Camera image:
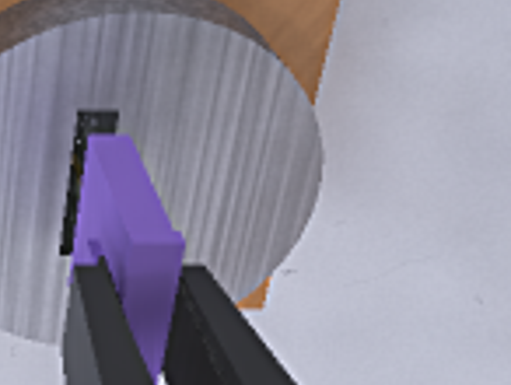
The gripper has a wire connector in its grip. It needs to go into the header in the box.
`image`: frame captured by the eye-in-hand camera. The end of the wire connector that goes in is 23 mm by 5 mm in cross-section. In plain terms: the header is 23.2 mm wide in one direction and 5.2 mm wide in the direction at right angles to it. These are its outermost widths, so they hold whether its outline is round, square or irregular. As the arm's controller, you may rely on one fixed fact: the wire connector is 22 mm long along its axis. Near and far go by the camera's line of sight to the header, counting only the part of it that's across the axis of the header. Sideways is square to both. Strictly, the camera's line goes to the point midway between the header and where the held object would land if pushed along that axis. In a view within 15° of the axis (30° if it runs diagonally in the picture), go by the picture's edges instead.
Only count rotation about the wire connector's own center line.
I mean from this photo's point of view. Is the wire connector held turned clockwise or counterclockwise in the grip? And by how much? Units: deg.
0°

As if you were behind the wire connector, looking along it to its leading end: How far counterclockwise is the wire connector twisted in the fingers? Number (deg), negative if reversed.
0

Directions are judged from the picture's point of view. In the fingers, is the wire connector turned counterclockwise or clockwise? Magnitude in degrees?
0°
